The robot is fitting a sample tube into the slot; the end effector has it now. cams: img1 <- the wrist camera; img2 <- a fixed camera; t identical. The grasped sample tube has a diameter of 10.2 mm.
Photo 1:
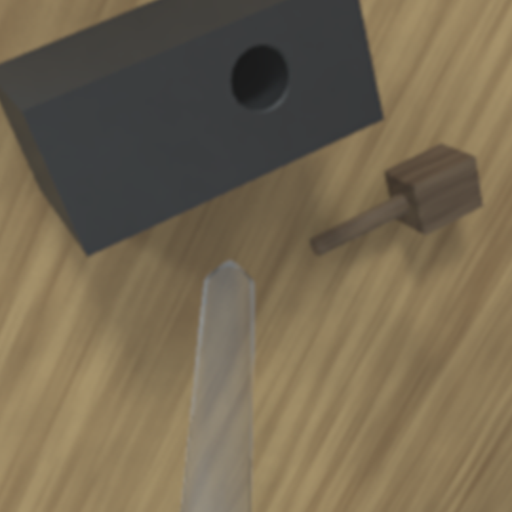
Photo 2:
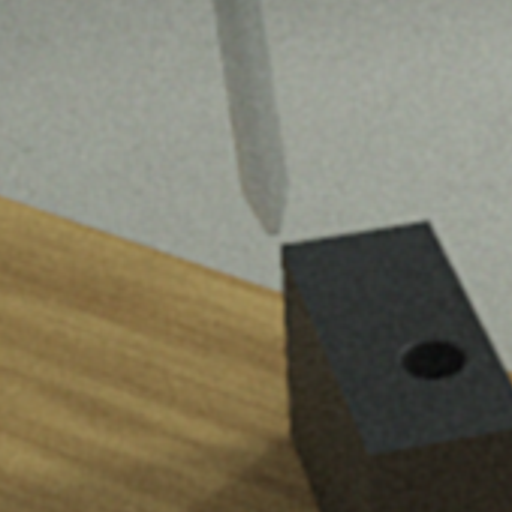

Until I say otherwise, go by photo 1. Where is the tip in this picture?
x=230, y=265

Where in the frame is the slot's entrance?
x=261, y=79

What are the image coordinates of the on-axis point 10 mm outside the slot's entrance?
x=281, y=87

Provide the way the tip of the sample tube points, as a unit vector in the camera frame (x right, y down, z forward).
[0.03, -0.57, 0.82]

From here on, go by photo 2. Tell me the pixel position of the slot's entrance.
x=432, y=358

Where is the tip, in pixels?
x=272, y=233

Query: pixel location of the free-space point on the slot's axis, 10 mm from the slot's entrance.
x=432, y=319

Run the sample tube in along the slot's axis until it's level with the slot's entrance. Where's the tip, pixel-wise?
x=277, y=311

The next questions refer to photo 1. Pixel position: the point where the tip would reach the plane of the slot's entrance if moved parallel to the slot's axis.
x=196, y=235

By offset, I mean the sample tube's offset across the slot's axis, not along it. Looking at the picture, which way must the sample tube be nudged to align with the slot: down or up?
Up

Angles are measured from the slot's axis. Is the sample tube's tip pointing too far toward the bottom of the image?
No

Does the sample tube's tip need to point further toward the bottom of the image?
Yes

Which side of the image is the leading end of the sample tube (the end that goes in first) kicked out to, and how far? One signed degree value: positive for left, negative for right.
-23.7°

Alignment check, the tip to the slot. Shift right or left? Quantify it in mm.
Right, 16 mm

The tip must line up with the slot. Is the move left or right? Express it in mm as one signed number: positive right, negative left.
16

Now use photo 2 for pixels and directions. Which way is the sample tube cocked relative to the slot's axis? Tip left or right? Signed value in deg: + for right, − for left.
6.4

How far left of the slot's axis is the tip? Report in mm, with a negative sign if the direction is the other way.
32
